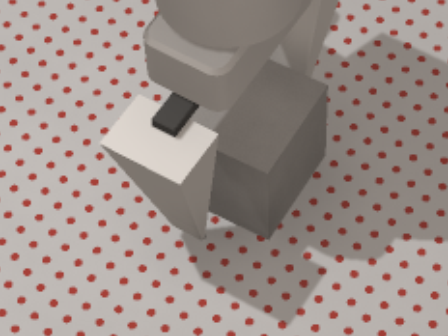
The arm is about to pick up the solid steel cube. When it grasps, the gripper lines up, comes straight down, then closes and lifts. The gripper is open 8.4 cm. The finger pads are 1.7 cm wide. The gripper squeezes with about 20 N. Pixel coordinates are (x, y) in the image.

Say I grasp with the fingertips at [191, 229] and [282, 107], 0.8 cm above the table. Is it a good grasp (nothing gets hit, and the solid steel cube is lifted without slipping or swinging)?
Yes
